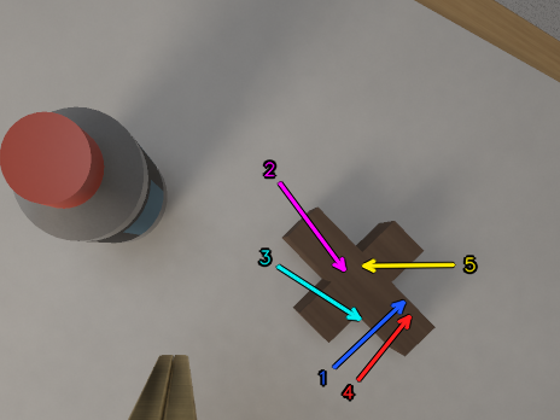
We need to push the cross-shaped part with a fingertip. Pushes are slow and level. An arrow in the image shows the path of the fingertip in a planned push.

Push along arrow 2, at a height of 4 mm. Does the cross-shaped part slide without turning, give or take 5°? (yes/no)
yes
